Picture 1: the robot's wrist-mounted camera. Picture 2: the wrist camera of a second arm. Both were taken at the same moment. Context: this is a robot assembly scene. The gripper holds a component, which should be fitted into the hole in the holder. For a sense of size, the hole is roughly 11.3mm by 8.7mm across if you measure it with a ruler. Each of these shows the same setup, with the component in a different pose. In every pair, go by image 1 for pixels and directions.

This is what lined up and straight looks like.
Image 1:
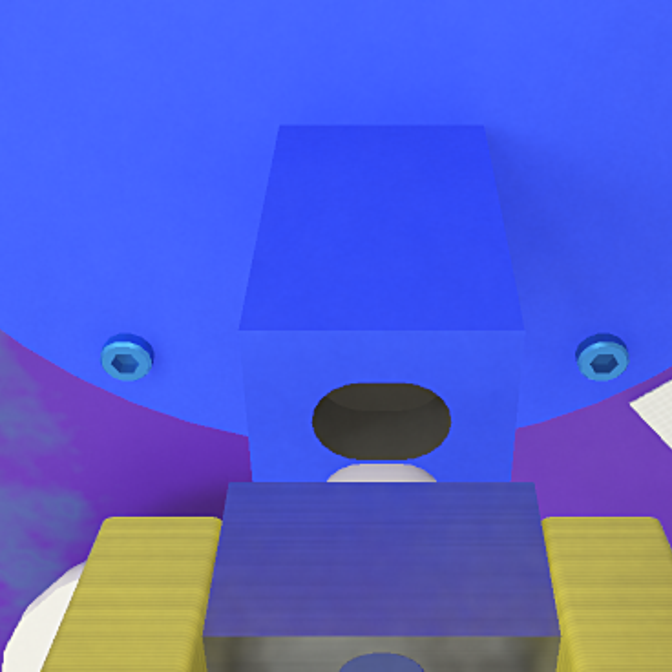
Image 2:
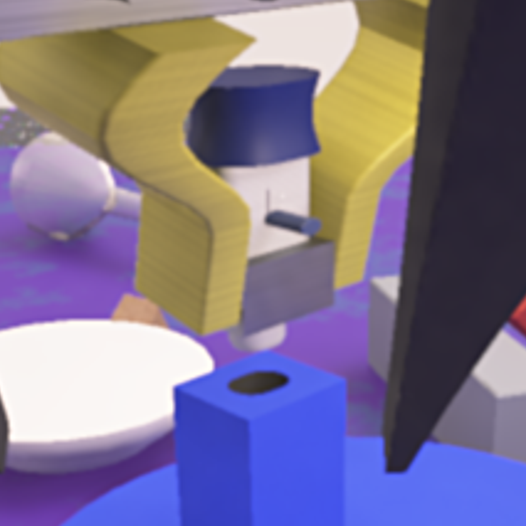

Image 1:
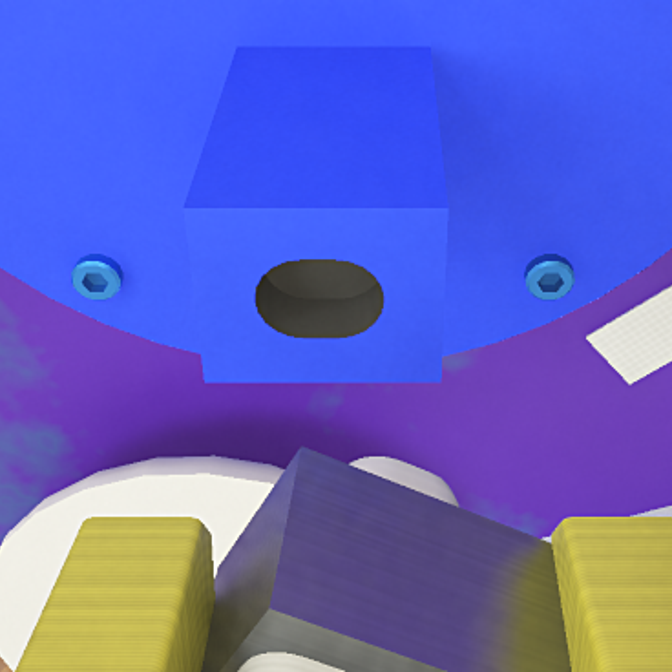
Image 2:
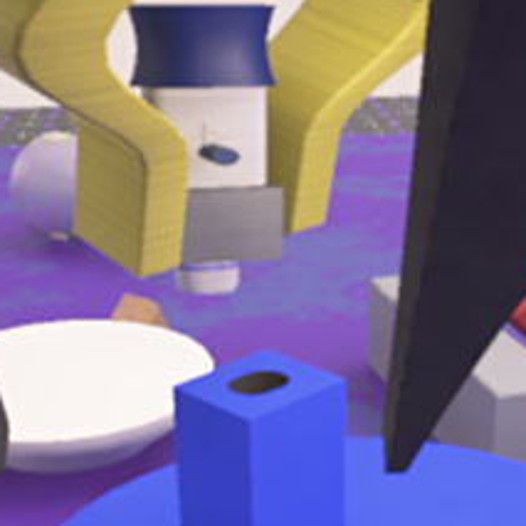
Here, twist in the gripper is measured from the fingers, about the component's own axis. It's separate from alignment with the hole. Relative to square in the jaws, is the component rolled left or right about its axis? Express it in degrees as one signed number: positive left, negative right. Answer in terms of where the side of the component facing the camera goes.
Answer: -26
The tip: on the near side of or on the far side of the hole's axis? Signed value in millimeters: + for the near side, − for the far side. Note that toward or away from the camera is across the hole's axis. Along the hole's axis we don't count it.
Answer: -4.1
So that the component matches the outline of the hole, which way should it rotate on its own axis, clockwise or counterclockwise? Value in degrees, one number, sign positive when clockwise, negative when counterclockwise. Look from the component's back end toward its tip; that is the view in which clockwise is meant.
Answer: -26
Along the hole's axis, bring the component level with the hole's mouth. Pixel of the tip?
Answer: (393, 338)
